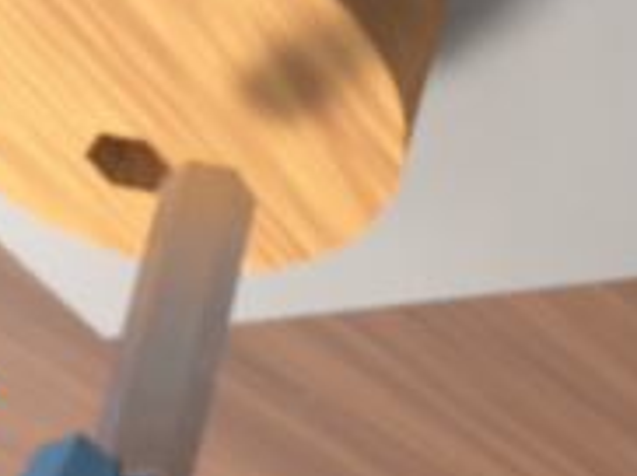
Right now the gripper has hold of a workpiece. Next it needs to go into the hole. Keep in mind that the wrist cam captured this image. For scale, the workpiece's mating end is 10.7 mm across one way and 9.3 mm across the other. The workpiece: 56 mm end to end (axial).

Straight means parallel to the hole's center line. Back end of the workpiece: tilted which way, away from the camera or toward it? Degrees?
Toward the camera, 4°
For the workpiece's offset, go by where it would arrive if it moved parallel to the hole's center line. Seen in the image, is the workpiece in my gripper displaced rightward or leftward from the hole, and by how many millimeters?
Rightward, 10 mm
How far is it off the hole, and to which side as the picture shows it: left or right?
10 mm to the right
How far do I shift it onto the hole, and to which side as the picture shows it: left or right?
10 mm to the left
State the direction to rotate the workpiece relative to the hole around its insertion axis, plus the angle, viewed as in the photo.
counterclockwise, 8°
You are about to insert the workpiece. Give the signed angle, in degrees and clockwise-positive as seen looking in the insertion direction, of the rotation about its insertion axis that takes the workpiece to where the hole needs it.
-8°
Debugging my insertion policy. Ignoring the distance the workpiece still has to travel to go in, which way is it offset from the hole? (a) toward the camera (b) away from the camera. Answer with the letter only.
a
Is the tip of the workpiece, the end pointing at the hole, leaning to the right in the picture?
No
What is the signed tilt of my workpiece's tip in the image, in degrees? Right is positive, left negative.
-4°
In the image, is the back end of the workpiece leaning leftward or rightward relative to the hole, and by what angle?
Rightward, 4°
